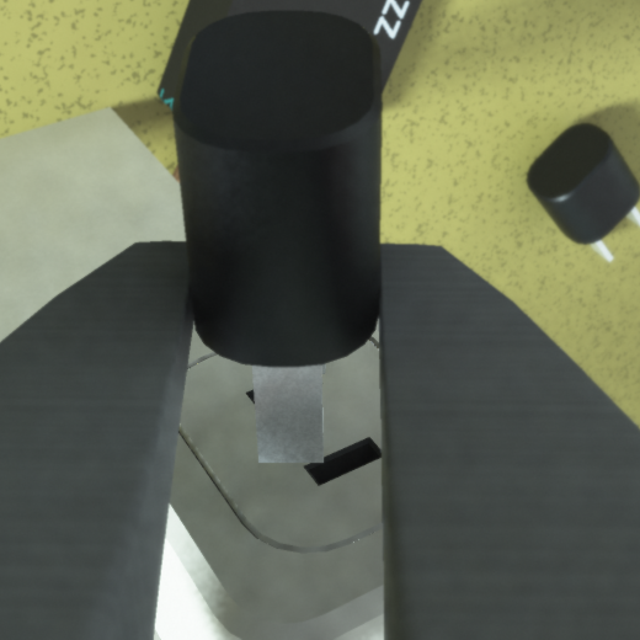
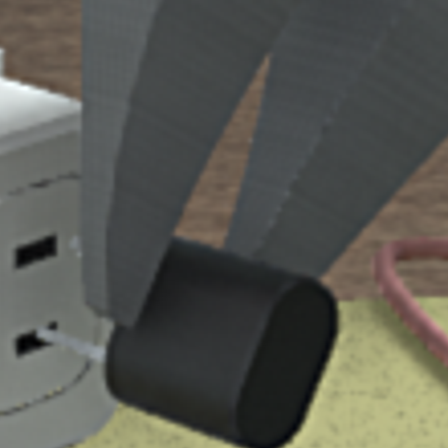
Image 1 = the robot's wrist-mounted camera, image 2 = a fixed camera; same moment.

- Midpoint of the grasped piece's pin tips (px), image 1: [293, 413]
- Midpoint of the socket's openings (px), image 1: [313, 423]
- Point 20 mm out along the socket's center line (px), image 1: [307, 272]
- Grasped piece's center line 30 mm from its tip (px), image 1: [283, 166]
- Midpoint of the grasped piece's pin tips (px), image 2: [67, 292]
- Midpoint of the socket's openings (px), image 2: [35, 296]
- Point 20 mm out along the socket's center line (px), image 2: [143, 334]
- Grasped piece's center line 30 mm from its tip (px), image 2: [232, 348]
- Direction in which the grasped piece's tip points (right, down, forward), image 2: [-0.68, -0.36, 0.64]
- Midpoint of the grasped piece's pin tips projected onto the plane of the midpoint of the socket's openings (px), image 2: [49, 285]
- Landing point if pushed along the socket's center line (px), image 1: [295, 437]
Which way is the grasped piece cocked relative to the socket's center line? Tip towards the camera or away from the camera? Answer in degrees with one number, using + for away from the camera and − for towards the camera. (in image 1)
0
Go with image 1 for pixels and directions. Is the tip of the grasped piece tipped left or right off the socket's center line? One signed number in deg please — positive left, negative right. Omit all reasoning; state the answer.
0
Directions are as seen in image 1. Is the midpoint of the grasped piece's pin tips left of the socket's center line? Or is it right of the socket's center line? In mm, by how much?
Left, 2.0 mm
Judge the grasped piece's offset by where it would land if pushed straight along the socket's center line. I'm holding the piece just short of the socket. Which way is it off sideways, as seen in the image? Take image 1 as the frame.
Left.
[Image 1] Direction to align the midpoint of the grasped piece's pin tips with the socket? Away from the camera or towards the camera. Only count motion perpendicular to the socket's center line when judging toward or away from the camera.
Away
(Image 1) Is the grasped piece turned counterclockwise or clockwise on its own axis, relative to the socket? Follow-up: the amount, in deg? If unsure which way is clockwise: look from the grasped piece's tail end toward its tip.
Clockwise, 31 deg
